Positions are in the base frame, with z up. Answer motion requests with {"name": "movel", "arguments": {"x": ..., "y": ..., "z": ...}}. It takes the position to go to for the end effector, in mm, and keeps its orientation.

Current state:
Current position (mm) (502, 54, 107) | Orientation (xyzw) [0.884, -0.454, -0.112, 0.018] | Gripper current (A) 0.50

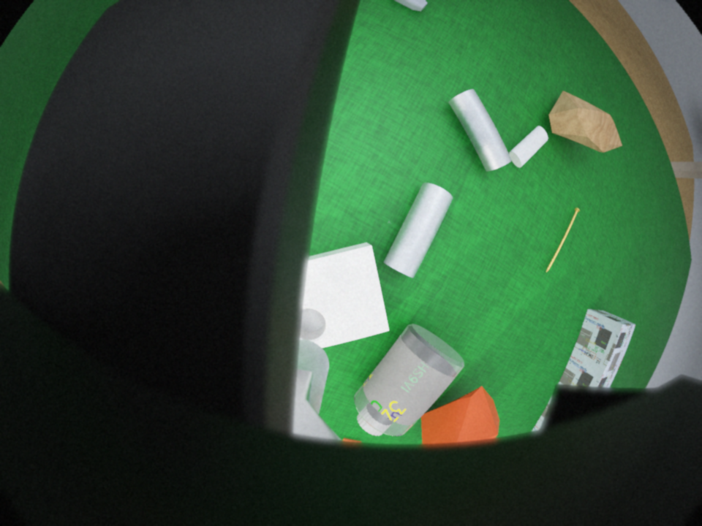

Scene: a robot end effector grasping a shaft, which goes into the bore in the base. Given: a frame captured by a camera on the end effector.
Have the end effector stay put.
{"name": "movel", "arguments": {"x": 502, "y": 54, "z": 107}}
